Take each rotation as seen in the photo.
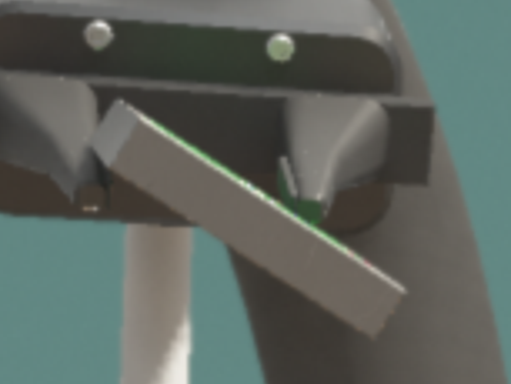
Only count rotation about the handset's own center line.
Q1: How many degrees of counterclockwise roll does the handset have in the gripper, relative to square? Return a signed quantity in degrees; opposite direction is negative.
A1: -30

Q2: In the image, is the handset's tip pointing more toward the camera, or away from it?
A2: Toward
